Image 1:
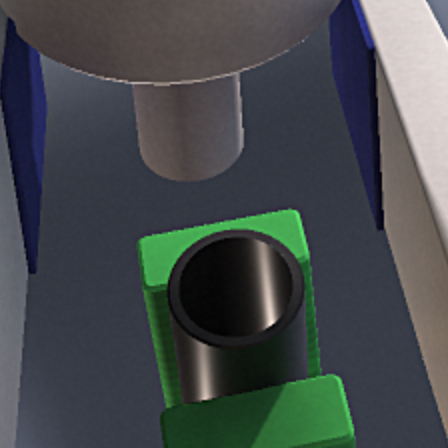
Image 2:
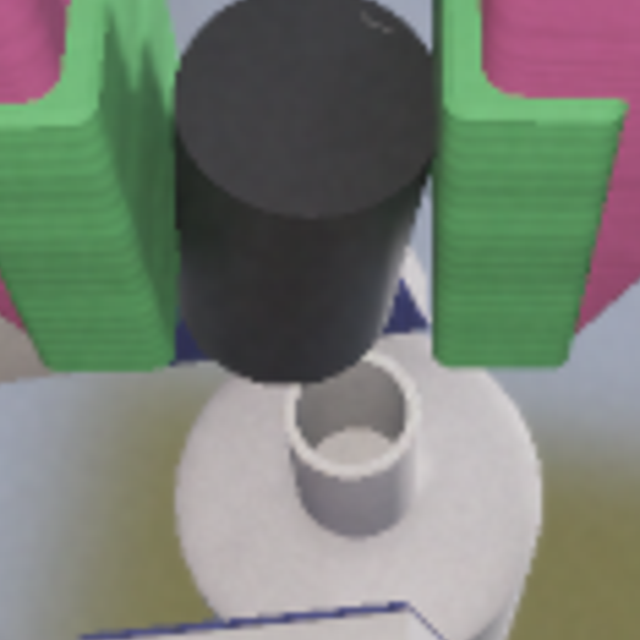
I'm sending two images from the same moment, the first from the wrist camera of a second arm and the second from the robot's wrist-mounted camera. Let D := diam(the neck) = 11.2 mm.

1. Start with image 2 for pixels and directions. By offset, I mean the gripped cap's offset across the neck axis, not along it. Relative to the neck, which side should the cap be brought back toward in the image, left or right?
Right
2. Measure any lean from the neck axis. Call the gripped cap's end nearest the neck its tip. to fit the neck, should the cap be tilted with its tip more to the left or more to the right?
right
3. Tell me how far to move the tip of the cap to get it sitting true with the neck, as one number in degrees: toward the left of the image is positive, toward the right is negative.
-6°
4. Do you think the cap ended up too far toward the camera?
No
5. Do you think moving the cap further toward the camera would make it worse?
No
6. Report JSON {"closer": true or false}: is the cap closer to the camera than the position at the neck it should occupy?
{"closer": false}
